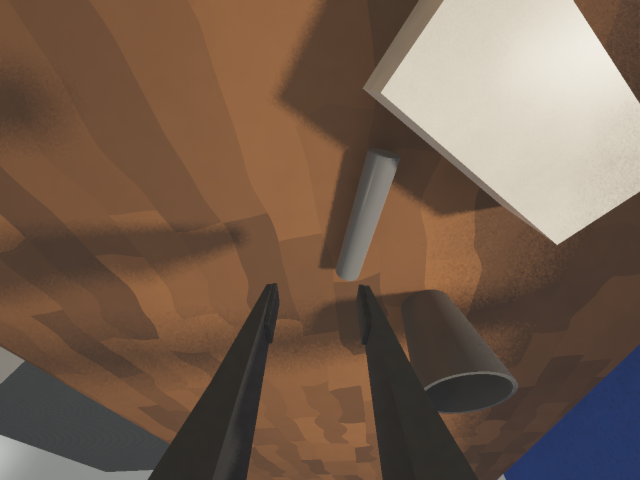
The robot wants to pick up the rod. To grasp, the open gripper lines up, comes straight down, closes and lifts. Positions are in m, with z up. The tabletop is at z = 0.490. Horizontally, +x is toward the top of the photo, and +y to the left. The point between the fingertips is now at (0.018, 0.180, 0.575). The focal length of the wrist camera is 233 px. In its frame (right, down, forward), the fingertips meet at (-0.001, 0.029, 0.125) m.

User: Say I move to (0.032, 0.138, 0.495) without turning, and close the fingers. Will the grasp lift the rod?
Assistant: Yes.

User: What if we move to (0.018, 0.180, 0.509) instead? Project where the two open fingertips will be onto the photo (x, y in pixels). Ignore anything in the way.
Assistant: (291, 227) and (346, 228)

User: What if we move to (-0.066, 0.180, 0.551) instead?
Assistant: (293, 340) and (344, 341)
